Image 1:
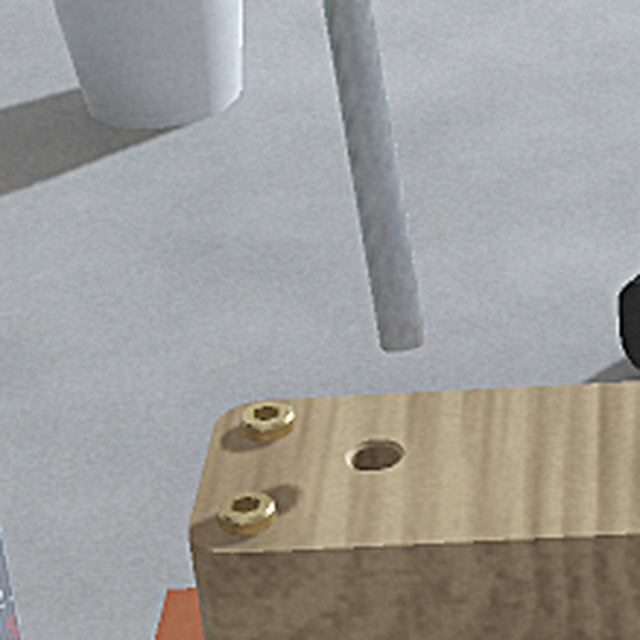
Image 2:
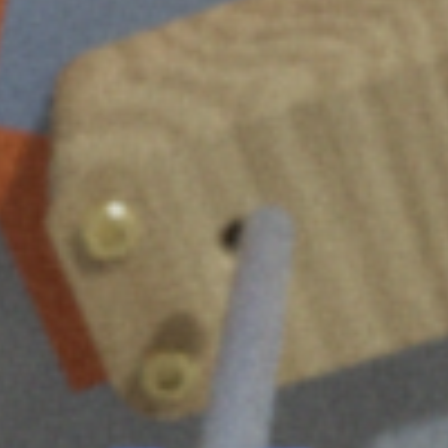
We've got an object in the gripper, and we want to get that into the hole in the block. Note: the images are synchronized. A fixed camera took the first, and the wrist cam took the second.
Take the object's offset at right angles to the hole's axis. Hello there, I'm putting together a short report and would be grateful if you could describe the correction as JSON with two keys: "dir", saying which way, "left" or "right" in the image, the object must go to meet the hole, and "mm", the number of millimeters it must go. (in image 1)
{"dir": "left", "mm": 4.0}
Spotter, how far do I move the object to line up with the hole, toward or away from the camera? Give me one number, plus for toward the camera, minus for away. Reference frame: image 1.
+4.9 mm
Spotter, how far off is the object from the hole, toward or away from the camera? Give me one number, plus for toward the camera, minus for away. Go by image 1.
-4.9 mm
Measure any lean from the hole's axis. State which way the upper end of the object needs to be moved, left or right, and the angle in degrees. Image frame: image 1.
Right, 3 degrees
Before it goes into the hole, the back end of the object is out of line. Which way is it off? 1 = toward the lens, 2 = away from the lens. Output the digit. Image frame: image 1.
2
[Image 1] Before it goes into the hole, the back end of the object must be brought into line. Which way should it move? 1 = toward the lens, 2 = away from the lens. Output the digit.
1
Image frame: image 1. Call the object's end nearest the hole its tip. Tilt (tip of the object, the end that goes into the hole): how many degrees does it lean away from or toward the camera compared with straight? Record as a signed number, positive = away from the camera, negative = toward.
-11°
